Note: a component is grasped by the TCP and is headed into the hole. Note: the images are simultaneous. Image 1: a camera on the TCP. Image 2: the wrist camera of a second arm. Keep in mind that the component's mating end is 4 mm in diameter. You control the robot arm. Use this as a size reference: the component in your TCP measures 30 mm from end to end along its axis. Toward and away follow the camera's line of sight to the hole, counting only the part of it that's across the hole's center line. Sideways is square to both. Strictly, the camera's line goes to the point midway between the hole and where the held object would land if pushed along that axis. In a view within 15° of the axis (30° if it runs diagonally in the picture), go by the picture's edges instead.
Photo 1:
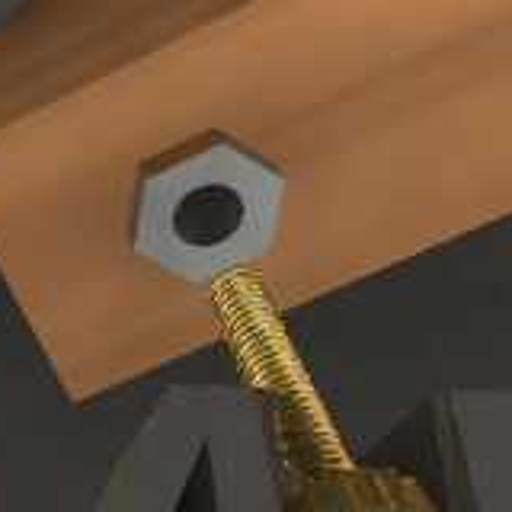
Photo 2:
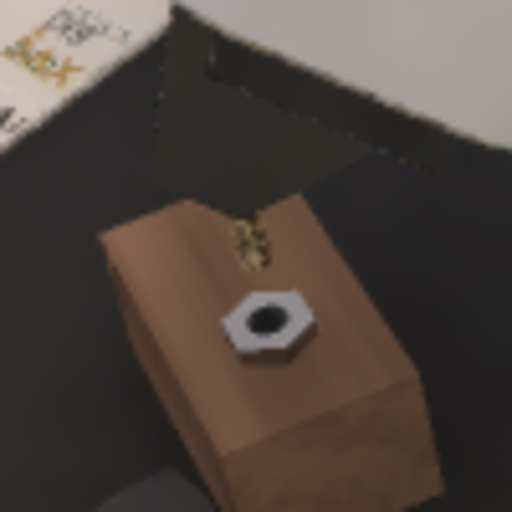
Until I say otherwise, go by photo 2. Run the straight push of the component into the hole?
Yes. It's lined up and straight, so push it straight in.
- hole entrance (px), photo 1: (208, 215)
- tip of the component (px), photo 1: (235, 290)
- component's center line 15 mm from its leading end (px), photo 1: (292, 411)
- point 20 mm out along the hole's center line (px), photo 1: (277, 360)
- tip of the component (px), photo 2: (256, 261)
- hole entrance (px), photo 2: (267, 320)
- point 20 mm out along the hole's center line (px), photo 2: (236, 199)
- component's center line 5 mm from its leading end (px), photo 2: (248, 230)
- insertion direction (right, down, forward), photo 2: [0.06, 0.77, 0.63]
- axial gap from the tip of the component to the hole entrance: 10.1 mm
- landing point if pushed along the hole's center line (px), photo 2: (271, 321)
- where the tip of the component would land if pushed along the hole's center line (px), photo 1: (203, 222)
